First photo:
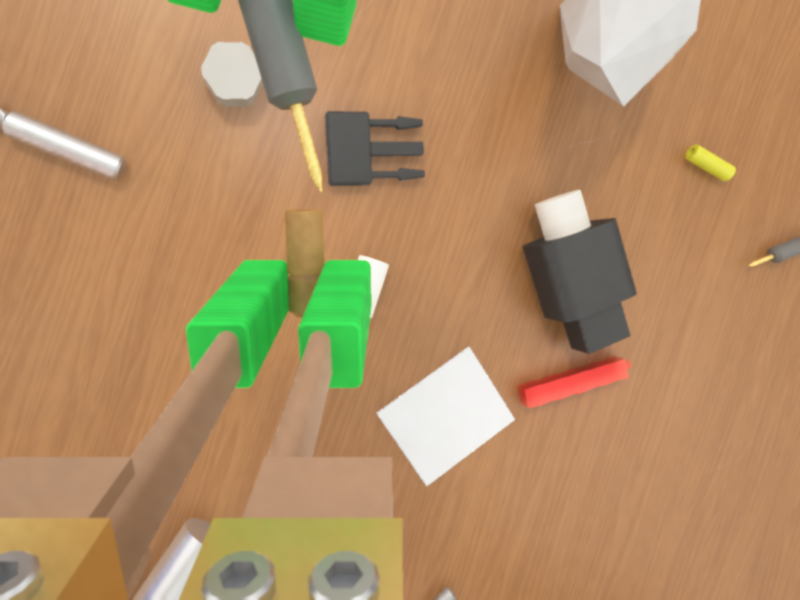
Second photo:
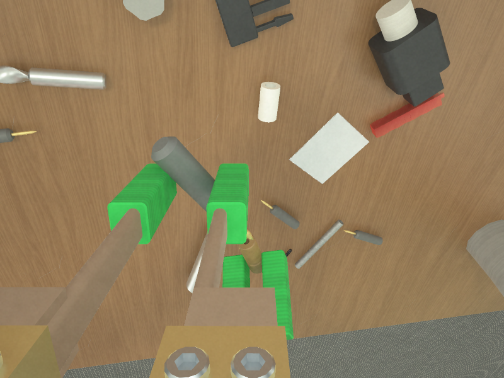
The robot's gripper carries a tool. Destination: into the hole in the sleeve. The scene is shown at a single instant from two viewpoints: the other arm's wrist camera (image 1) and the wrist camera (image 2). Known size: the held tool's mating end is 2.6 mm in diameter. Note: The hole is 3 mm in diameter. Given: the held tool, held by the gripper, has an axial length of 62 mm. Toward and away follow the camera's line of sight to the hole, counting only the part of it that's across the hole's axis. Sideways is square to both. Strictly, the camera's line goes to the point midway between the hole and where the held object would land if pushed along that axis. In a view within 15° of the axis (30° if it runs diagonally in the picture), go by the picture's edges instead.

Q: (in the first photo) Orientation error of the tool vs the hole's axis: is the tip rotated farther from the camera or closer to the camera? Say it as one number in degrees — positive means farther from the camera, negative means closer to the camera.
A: -3.4
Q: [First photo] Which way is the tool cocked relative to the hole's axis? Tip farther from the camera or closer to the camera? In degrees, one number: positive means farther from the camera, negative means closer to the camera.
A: -3.4
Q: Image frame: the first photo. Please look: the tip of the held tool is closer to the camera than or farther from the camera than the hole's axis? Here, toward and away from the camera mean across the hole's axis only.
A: Closer
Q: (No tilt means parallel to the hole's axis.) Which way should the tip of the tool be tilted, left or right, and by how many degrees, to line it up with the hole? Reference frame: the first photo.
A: Left, 14.8 degrees
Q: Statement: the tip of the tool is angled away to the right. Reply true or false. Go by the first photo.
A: true
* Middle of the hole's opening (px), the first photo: (303,210)
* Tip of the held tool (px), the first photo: (321,191)
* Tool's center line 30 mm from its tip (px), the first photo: (279,49)
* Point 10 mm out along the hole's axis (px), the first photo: (302,164)
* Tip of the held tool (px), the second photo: (253,239)
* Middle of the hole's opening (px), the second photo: (246,241)
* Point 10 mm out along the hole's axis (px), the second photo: (240,229)
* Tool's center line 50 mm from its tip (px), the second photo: (182,167)
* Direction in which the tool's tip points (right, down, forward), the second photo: [0.49, 0.59, 0.64]
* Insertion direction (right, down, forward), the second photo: [0.24, 0.64, 0.73]
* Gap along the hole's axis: 4.2 mm
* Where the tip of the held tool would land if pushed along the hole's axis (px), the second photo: (255,244)
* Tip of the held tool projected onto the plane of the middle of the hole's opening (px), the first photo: (321,210)
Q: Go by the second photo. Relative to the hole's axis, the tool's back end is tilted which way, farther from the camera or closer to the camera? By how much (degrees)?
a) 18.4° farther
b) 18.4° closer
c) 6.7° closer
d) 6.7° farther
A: d
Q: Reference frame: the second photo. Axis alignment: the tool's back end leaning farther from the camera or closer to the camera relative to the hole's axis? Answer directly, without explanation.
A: Farther
